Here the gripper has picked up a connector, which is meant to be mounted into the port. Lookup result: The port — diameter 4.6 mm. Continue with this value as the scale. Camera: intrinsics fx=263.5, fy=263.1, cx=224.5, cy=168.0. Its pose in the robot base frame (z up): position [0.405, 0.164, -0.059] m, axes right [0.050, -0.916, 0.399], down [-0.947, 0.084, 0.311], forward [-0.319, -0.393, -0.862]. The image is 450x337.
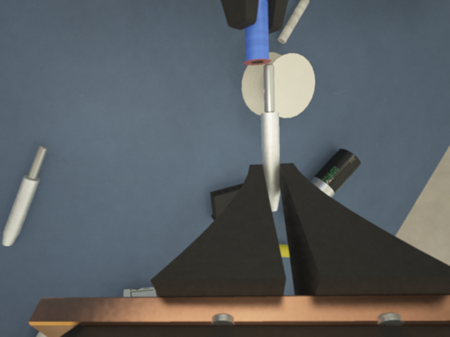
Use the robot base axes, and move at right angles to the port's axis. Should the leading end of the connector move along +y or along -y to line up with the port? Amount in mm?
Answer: +y, 6.1 mm

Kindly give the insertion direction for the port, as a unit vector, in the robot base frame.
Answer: [0.98, 0.03, -0.18]

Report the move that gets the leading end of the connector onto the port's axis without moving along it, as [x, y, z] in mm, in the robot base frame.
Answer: [0.2, 6.1, 2.1]

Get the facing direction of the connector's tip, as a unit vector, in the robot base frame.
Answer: [0.98, 0.03, -0.18]

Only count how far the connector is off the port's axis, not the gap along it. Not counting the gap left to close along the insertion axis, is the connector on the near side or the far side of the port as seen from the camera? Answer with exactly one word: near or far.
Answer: far

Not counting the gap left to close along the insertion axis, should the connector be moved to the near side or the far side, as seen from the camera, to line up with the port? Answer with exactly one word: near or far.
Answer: near

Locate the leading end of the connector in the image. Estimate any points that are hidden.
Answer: (268, 64)

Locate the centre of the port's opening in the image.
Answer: (257, 62)

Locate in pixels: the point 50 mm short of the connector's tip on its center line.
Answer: (271, 192)

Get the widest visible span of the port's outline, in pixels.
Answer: 13 px

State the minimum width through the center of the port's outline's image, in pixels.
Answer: 3 px

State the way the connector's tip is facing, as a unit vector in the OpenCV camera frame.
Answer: [-0.05, -0.98, -0.17]

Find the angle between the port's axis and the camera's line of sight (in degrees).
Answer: 78 degrees

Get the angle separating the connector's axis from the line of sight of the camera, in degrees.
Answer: 79 degrees

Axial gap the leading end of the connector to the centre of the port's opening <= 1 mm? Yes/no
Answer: yes

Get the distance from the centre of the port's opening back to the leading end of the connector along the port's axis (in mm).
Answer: 0.1 mm

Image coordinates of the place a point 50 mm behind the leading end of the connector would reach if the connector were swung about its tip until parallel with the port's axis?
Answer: (271, 192)

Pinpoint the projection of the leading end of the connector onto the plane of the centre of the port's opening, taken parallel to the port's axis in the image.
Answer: (268, 64)

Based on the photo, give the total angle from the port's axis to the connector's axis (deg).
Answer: 0 degrees
